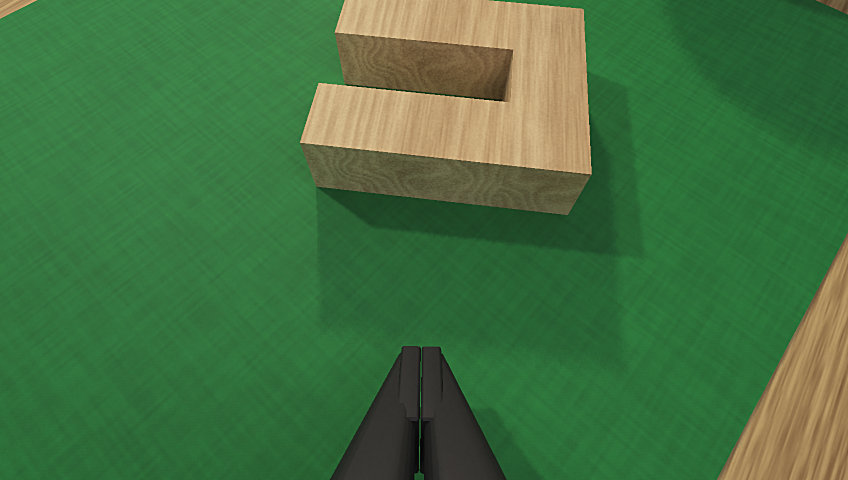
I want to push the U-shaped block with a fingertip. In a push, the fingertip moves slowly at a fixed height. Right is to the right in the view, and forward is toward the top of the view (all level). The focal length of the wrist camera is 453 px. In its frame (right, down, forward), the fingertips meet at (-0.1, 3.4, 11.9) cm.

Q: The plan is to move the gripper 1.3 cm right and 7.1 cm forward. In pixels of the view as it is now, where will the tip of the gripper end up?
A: (460, 151)

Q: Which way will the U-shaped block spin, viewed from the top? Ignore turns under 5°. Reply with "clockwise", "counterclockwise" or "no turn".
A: no turn
